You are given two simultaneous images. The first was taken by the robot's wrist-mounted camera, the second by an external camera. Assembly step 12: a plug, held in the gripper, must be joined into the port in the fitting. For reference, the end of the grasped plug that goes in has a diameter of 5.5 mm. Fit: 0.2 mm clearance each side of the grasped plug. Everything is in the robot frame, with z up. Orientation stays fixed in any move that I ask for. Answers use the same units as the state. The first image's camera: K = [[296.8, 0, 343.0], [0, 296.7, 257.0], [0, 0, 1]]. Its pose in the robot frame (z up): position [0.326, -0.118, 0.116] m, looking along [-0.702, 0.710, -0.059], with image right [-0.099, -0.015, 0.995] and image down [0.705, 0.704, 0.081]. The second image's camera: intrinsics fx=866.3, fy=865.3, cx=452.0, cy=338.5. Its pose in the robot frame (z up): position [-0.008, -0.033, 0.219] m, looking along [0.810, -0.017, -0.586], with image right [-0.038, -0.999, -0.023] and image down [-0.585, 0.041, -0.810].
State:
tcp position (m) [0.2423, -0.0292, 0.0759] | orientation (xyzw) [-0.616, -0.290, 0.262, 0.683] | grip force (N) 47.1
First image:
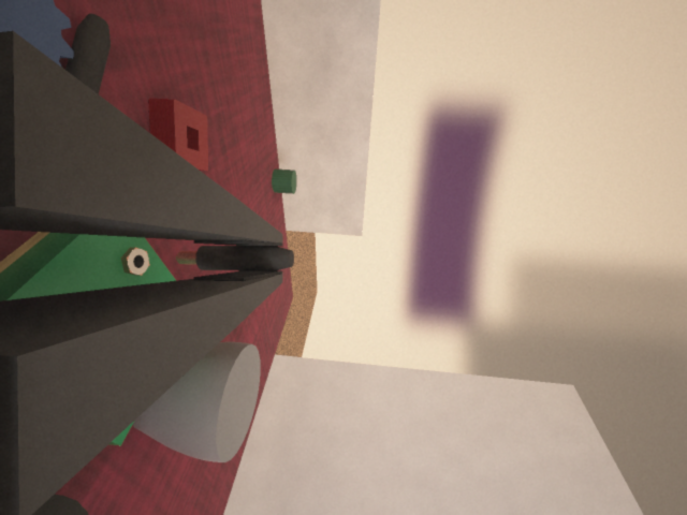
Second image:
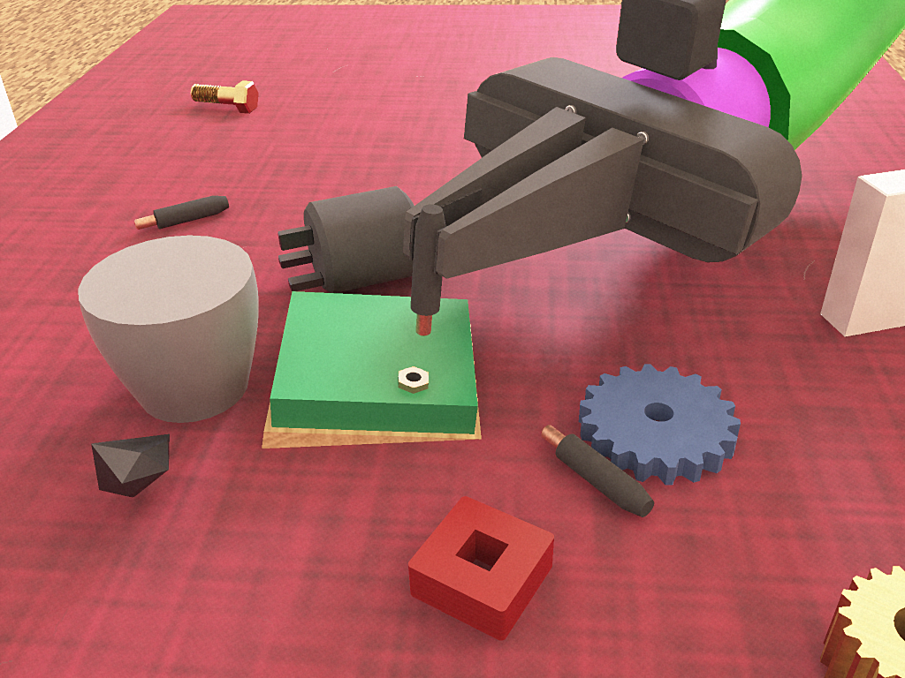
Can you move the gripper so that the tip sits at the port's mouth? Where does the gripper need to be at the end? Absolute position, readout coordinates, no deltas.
[0.2426, -0.0248, 0.0558]
